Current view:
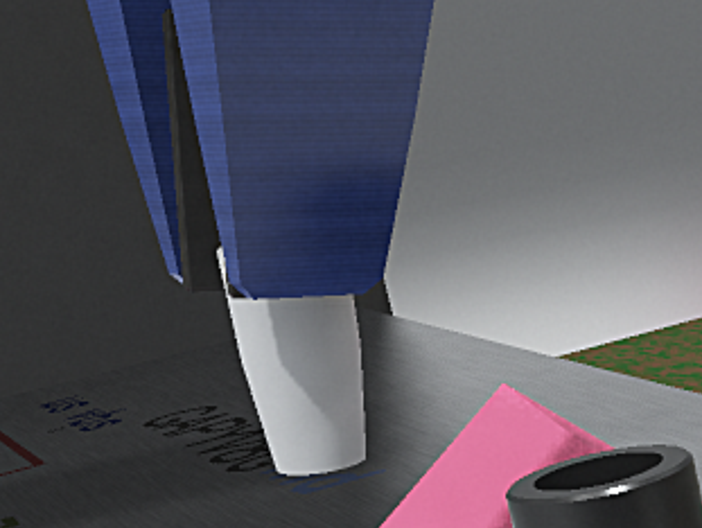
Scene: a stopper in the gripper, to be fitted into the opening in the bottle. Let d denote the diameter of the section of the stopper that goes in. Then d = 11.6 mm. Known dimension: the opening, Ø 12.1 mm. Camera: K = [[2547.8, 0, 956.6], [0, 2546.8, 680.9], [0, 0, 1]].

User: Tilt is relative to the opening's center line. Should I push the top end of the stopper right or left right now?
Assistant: Left

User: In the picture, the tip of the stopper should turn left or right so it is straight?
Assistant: right

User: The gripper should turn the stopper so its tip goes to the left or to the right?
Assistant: So the tip goes to the right.

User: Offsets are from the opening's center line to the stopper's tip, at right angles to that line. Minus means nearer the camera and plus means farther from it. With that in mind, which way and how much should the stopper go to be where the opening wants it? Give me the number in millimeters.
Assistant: -31 mm

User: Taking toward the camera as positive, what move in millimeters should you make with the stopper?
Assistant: 31 mm

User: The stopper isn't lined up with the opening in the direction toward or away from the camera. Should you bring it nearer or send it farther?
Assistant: Nearer

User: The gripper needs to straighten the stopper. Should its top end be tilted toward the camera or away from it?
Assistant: away

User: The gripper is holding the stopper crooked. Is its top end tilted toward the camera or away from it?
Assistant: toward

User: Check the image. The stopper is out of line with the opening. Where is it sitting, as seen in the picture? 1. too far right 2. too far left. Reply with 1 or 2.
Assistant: 2
